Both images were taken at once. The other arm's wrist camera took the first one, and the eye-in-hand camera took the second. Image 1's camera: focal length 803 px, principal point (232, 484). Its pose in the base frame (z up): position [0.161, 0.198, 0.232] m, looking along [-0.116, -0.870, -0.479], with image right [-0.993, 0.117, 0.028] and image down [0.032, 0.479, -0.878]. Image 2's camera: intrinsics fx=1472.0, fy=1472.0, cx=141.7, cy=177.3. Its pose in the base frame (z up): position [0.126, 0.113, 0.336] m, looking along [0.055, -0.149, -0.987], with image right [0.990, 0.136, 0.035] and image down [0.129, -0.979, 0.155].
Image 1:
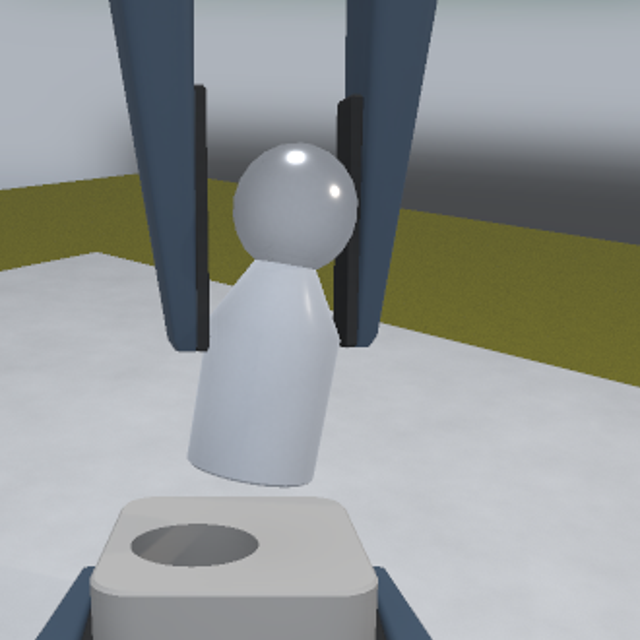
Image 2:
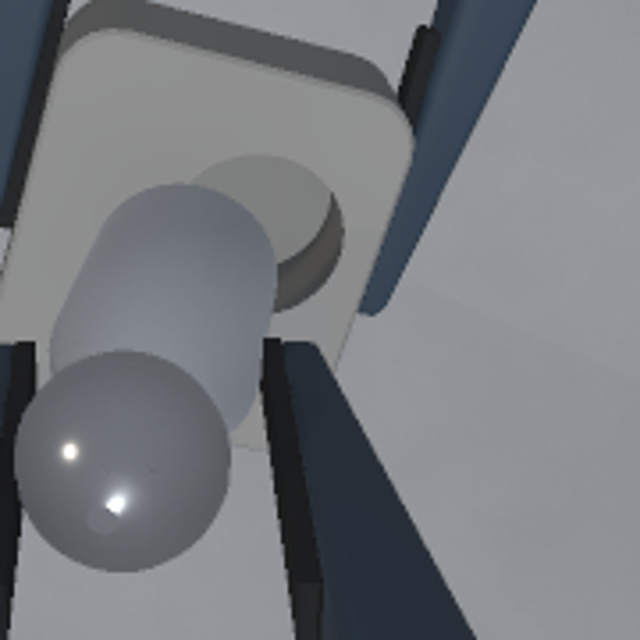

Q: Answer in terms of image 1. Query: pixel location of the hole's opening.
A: (194, 543)
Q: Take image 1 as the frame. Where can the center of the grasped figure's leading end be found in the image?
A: (249, 469)
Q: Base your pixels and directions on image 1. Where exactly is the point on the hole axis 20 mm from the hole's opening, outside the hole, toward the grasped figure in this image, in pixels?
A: (193, 431)
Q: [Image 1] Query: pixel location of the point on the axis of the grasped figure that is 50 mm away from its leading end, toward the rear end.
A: (303, 160)
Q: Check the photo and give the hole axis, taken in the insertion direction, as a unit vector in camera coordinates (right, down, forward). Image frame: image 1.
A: [0.00, 0.96, 0.26]
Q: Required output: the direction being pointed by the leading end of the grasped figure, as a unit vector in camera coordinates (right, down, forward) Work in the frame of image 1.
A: [-0.16, 0.95, 0.25]
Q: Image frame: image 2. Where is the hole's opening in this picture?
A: (255, 237)
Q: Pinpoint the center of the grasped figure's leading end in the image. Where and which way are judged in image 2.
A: (184, 269)
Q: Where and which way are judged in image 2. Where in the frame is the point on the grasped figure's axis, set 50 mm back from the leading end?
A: (107, 505)
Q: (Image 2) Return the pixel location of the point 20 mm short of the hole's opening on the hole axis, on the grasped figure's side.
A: (268, 310)
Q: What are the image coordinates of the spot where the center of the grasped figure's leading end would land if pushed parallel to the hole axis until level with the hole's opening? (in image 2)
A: (181, 223)
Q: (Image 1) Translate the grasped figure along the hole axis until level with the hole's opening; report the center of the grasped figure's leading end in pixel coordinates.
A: (249, 542)
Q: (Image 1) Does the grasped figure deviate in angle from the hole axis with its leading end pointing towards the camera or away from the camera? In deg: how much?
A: Towards, 1 degree
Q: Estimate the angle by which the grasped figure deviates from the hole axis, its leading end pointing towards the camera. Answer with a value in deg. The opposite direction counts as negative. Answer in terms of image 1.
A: 1
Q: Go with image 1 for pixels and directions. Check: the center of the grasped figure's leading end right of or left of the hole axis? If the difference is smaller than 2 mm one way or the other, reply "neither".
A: Right
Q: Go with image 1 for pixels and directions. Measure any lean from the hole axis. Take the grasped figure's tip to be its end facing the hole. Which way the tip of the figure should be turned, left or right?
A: It should be turned to the right.
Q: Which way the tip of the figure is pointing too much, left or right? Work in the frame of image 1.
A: It points too much to the left.
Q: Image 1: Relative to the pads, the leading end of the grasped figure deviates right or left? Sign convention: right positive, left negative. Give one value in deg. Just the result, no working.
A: -9
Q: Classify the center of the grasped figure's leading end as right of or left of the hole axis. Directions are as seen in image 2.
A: Left
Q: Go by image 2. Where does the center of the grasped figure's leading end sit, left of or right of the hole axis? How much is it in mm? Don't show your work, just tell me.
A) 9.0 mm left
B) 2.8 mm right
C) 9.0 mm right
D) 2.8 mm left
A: A
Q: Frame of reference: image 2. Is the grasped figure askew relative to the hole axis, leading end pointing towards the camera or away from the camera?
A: Away
